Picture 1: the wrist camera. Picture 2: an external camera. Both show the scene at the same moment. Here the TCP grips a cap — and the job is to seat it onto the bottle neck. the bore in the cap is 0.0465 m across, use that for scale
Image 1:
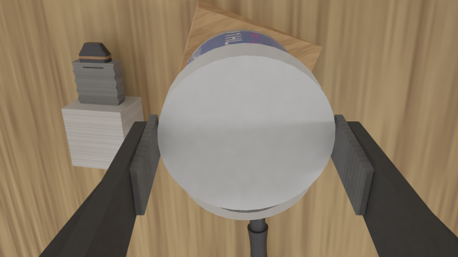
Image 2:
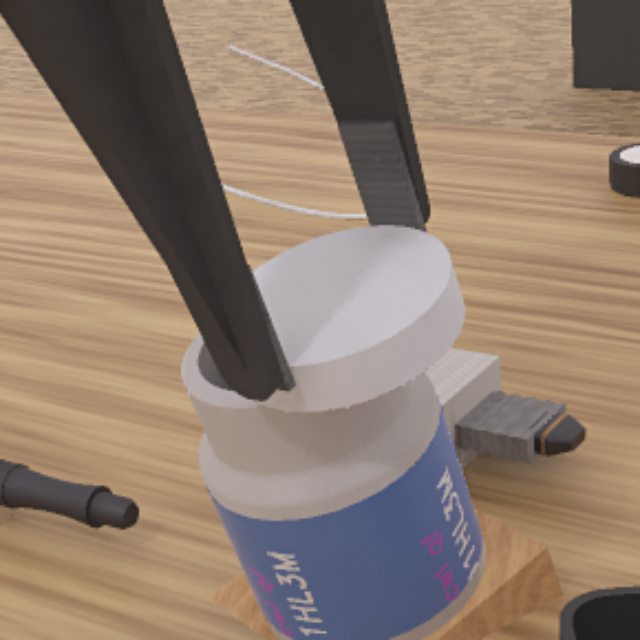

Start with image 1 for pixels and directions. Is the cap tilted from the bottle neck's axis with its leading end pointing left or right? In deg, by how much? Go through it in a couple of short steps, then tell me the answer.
Leading end at [244, 122]
10 mm back along its center line: [246, 138]
If it were straight, that would be at [246, 138]
The difference has a component of 0.0 px right
At about 3.58 px/mm, that's 0.0 / 3.58 = 0.0 mm
Its tail end leans asin(0.0 / 10) = 0° that way
Answer: 0°
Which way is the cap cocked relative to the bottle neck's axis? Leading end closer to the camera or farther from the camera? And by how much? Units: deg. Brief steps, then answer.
If it were straight, the cap would be seen about 27° from end-on
It's seen about 27° from end-on
Its tail end leans 27 - 27 = 0°
Answer: 0°
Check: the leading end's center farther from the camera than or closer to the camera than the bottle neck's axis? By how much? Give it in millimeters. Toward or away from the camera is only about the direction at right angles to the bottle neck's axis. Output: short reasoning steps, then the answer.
Image 1: leading end at [244, 122], bottle neck at [247, 167]
Image 2: leading end at [348, 337], bottle neck at [281, 336]
Let g be the gap along the axis, d the offset away from image 1's camera, and s the offset to the right in image 1
s ≈ 0.3 mm
In image 1 it looks -13.7 mm out along the axis: 0.56 g + 0.83 d = -13.7
In image 2 it looks -5.0 mm out along the axis: 0.86 g + 0.33 d - 0.39 s = -5.0
Solving: g = 0.9 mm, d = -17.1 mm
Answer: 17.1 mm closer
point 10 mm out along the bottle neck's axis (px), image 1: [249, 186]
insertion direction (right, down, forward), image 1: [0.00, -0.47, 0.88]
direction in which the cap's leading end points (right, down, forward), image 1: [0.00, -0.47, 0.88]
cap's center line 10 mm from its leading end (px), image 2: [333, 297]
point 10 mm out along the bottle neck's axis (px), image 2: [266, 298]
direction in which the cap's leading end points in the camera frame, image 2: [0.31, 0.79, 0.52]
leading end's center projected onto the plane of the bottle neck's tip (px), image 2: [349, 340]
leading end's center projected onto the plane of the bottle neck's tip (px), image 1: [244, 121]
